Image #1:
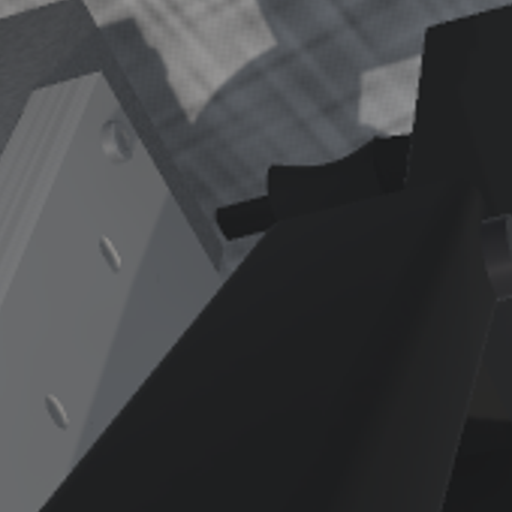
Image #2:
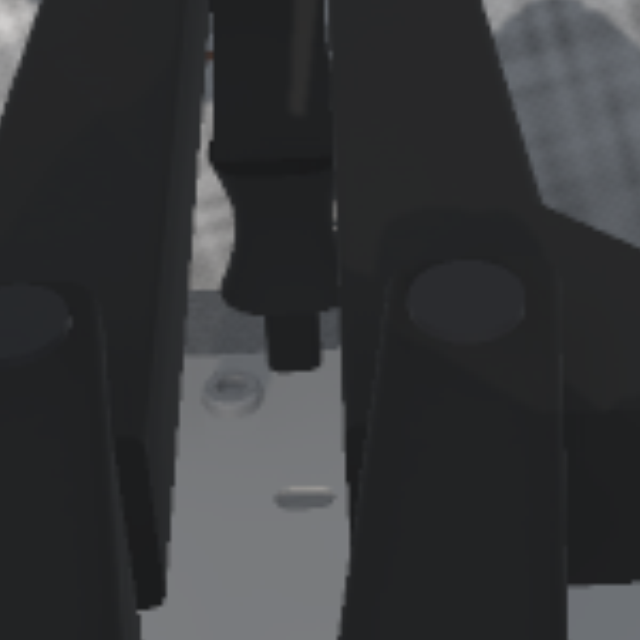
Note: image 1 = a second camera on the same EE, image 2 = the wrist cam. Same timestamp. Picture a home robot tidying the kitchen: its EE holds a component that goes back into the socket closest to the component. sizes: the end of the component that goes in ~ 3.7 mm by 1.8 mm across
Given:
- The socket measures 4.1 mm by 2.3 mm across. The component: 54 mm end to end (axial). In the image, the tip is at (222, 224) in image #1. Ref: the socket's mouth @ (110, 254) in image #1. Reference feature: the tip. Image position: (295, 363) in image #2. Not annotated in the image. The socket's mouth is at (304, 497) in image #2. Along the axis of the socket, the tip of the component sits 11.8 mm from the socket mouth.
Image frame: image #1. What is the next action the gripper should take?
It's lined up and straight, so push it straight in.
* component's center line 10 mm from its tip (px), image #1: (319, 198)
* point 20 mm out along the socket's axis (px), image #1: (301, 203)
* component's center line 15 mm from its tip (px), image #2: (280, 176)
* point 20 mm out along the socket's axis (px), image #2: (286, 265)
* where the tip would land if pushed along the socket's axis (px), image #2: (305, 497)
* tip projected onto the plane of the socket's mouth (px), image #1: (110, 254)
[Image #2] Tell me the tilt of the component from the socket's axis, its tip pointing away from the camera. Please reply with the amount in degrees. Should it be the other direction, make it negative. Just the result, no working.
0
